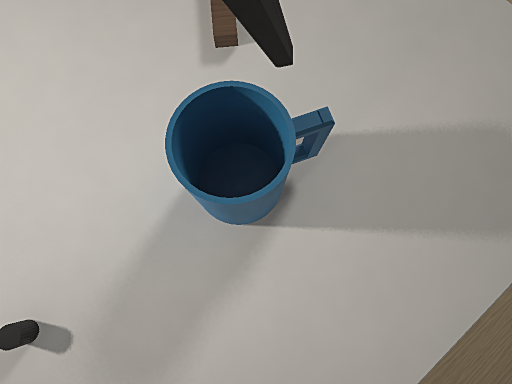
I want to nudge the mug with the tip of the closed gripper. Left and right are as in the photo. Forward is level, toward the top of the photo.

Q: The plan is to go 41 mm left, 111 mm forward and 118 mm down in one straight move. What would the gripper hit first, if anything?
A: Nothing
